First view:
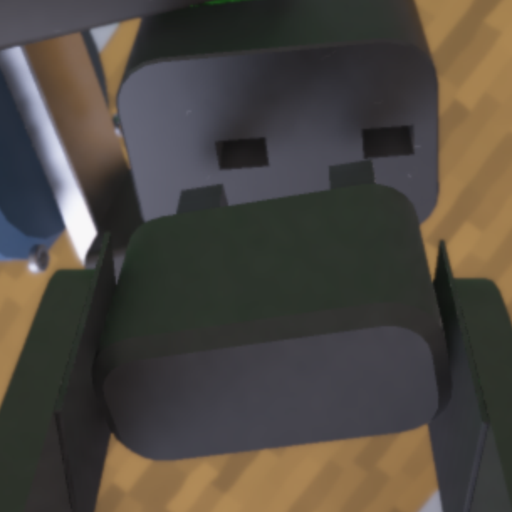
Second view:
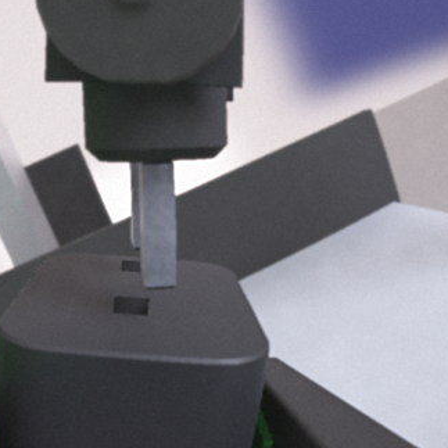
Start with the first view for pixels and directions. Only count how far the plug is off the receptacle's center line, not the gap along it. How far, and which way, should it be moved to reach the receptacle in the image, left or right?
5.6 mm right
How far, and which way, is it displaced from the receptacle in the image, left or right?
5.6 mm left
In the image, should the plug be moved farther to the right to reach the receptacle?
Yes
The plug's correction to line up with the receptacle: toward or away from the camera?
Toward
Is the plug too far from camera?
Yes
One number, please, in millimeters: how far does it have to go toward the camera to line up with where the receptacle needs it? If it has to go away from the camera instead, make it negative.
+2.8 mm
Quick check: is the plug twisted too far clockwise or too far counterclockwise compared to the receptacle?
counterclockwise
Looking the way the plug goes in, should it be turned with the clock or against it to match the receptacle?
With it
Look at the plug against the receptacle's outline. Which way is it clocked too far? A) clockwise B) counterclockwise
B
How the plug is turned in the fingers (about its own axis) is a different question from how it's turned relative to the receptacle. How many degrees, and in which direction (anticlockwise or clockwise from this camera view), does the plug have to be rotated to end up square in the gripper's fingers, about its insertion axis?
12.6°, clockwise
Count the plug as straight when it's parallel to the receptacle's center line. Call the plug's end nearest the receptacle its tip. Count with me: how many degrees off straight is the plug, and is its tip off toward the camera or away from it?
5.2 degrees, away from the camera.
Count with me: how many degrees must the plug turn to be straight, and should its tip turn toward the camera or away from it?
5.2 degrees, toward the camera.
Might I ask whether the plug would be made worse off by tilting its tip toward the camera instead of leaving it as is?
No
